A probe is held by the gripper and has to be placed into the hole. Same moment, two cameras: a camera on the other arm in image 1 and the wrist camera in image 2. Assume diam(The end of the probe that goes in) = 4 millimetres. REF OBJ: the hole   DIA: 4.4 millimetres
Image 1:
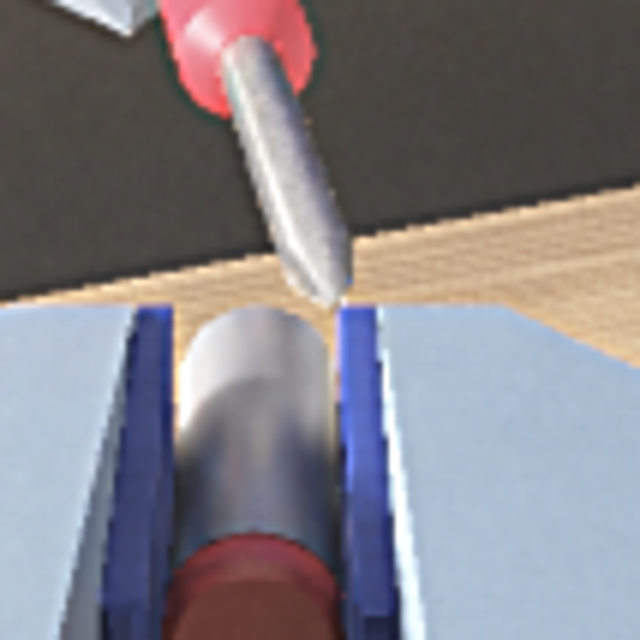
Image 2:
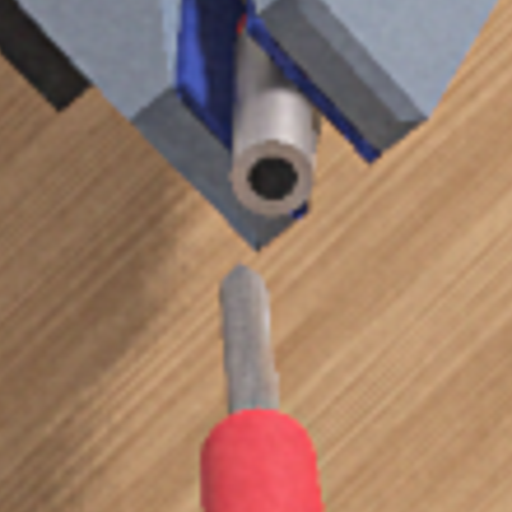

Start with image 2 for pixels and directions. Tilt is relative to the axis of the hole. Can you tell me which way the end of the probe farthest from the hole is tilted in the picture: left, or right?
Right
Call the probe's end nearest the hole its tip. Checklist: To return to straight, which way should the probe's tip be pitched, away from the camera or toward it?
The tip should be pitched 8° toward the camera.
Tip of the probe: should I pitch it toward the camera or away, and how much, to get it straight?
Toward, 8°
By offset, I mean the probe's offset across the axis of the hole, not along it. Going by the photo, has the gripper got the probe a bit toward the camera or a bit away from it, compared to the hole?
A bit away from the camera, 3 mm.
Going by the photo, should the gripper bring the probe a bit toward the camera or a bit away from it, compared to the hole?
A bit toward the camera, 3 mm.
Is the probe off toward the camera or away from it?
away
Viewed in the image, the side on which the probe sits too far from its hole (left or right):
Left
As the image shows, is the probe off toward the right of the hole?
No
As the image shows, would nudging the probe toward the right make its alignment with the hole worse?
No
